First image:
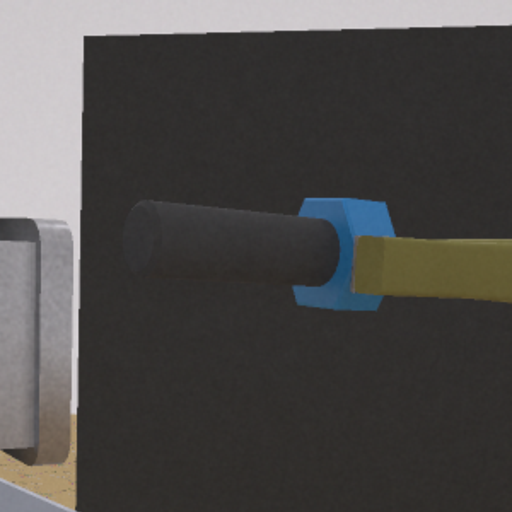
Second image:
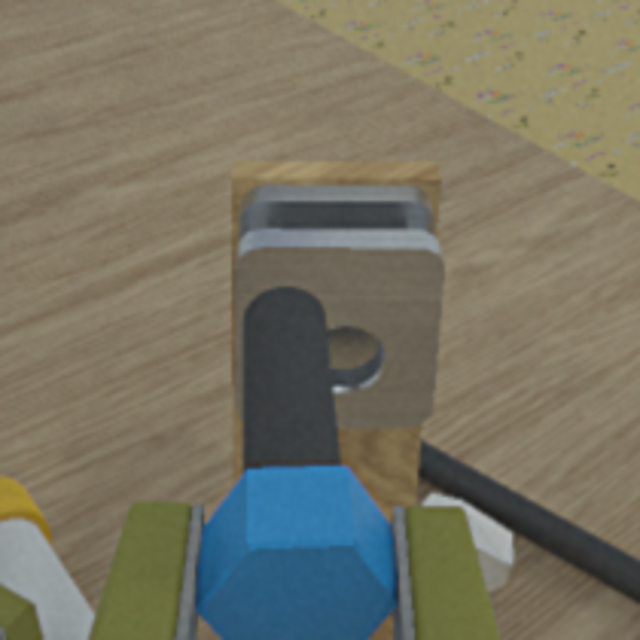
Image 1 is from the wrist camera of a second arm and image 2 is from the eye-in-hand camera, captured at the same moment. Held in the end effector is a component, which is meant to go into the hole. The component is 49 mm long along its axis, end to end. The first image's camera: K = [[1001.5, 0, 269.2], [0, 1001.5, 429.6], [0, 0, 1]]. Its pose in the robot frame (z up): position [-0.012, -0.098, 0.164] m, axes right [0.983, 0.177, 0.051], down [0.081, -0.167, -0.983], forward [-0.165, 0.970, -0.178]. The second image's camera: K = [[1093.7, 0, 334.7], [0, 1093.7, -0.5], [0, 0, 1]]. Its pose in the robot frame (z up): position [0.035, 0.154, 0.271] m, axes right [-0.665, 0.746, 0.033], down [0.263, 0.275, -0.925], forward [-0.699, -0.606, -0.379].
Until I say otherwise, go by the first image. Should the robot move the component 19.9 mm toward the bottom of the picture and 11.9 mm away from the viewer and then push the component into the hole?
No. Swing the component's tail end 2.3° toward the viewer, pivoting on its tip. Then make that move, and push it straight in.
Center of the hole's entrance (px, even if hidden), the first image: [27, 358]
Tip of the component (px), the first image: [137, 238]
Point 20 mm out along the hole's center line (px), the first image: [135, 356]
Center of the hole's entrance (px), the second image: [345, 359]
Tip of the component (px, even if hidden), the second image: [284, 315]
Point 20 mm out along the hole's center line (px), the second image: [351, 448]
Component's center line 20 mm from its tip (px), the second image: [289, 415]
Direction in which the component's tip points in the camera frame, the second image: [-0.08, -0.40, 0.91]
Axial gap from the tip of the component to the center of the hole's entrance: 14.5 mm
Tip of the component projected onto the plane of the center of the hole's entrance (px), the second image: [284, 258]
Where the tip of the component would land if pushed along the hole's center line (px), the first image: [53, 234]
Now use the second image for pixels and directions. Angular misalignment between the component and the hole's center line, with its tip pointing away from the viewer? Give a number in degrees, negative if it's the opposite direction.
-1.4
